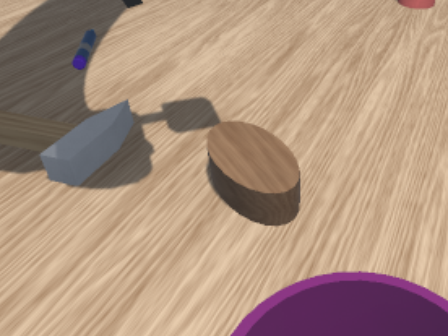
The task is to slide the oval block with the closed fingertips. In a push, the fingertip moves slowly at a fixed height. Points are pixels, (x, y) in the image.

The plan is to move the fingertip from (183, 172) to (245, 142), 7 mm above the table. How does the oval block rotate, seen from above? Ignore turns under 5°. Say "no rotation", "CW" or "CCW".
CW
